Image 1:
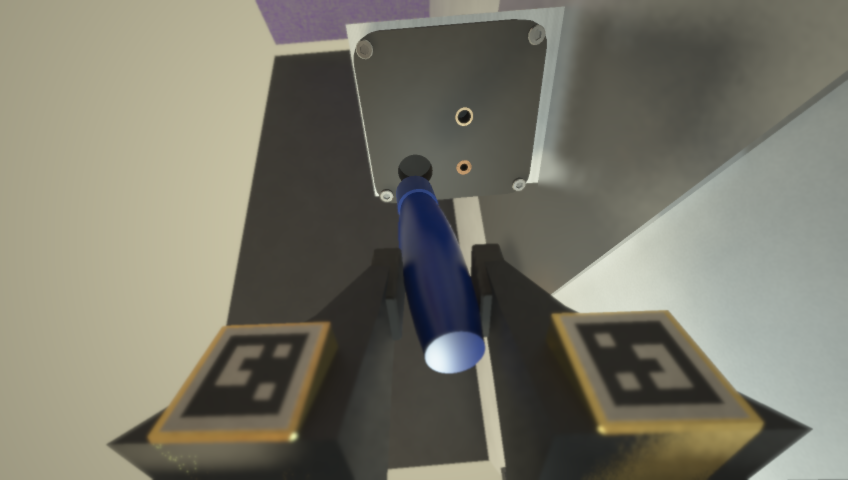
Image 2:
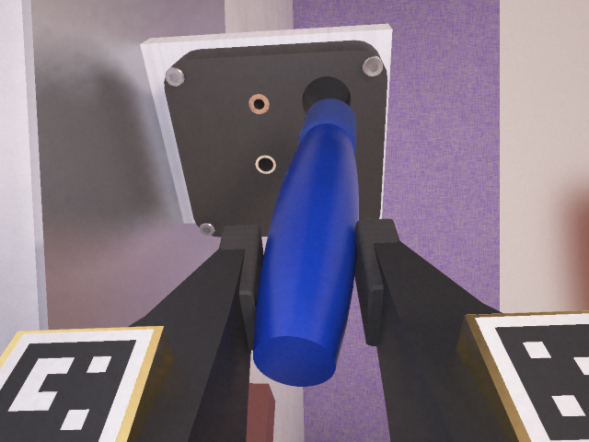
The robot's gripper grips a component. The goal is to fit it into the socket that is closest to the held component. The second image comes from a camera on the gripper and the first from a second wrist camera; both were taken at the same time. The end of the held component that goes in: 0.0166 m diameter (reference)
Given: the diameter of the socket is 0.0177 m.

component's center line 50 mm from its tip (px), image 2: (316, 217)
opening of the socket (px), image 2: (326, 101)
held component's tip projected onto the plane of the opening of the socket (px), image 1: (413, 172)
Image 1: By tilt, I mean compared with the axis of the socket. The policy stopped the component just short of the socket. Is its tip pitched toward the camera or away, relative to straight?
Its tip is pitched away from the camera.
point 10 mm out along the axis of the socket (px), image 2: (326, 110)
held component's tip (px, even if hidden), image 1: (414, 192)
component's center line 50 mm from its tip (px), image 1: (430, 254)
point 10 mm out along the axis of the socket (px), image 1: (416, 179)
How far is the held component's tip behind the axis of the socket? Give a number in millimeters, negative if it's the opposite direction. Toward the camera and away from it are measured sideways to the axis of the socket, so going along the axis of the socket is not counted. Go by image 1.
0.4
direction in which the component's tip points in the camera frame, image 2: [0.14, -0.60, 0.79]
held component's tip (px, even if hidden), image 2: (330, 122)
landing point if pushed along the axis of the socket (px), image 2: (329, 99)
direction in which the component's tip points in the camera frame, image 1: [-0.13, -0.52, 0.85]
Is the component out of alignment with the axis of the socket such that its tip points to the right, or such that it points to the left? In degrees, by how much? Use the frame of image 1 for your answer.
left, 4°
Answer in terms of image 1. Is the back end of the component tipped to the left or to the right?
right
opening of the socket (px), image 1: (415, 171)
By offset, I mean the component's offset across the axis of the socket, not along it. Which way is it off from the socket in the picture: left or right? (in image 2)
Right
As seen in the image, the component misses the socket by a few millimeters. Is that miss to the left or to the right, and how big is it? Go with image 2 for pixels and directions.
To the right, 1.2 mm
